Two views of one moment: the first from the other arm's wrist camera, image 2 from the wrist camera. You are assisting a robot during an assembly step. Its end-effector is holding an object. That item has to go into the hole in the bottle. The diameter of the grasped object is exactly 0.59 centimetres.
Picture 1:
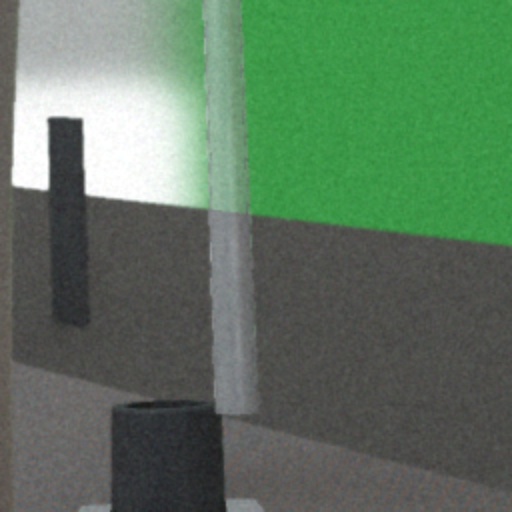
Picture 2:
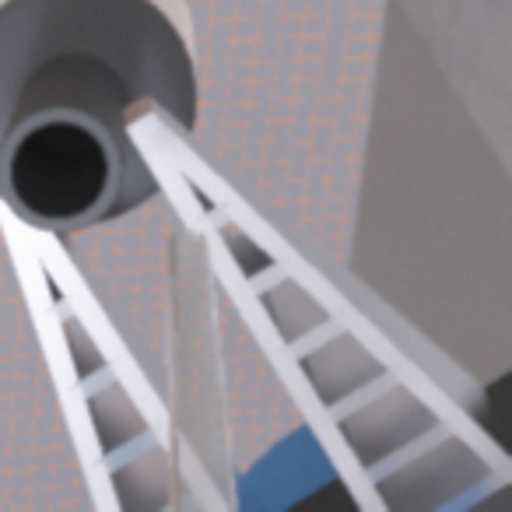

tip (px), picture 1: (237, 412)
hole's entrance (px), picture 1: (166, 404)
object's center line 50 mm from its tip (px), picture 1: (223, 52)
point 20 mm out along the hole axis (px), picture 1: (163, 267)
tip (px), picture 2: (187, 250)
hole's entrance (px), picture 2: (59, 170)
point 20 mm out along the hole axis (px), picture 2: (46, 221)
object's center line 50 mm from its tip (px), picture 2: (198, 428)
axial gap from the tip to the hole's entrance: 0 mm
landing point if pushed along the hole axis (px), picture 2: (187, 250)
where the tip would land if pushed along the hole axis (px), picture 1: (237, 413)

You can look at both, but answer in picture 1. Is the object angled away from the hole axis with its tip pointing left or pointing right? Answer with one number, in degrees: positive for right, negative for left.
-0.6

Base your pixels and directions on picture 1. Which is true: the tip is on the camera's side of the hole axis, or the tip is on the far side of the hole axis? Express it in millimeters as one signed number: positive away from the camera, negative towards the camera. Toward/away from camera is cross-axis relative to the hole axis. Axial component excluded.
-17

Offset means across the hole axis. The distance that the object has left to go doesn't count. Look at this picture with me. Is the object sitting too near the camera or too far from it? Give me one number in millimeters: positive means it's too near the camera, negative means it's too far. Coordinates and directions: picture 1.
+17 mm
